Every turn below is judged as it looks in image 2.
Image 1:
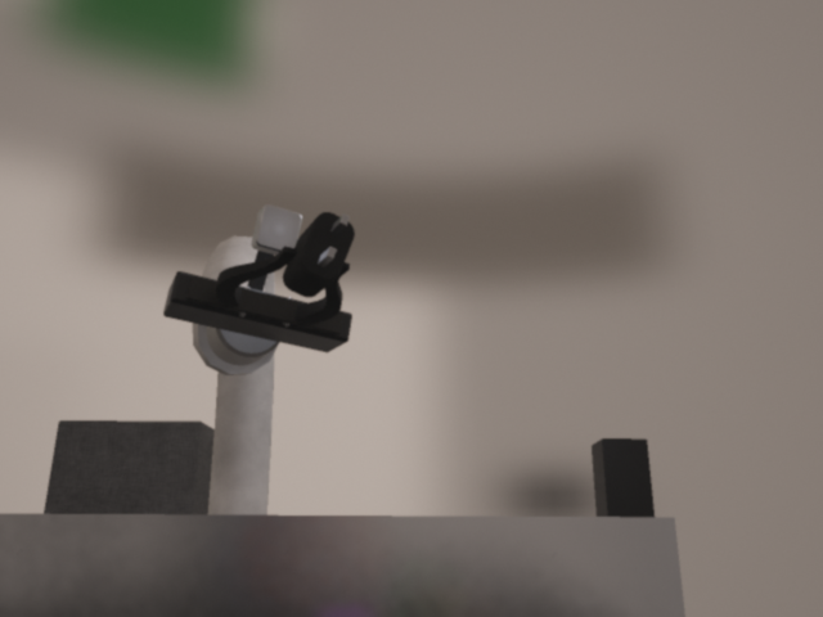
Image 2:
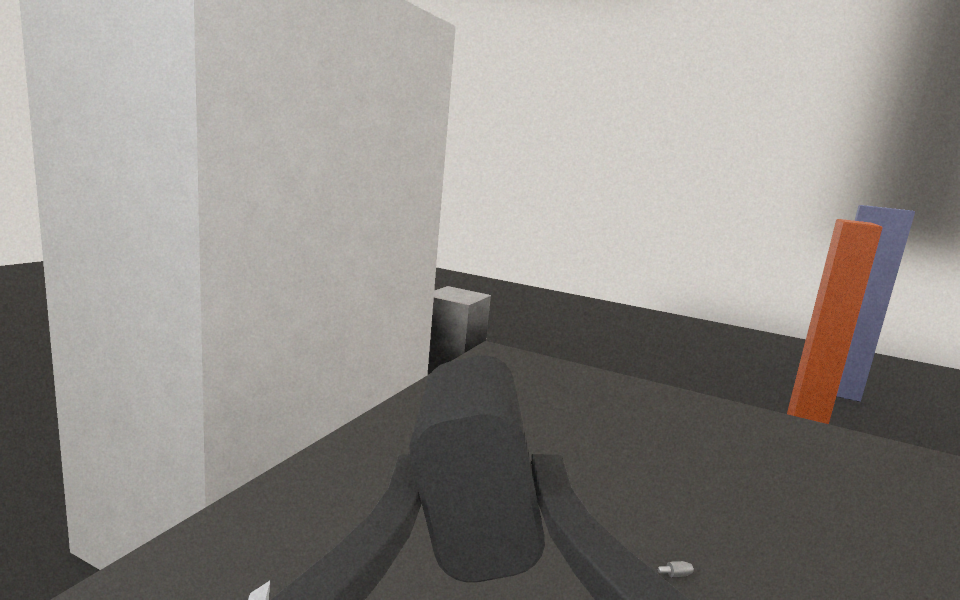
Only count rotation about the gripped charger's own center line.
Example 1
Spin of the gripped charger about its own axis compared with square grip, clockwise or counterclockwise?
counterclockwise
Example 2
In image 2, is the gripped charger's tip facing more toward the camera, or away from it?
away
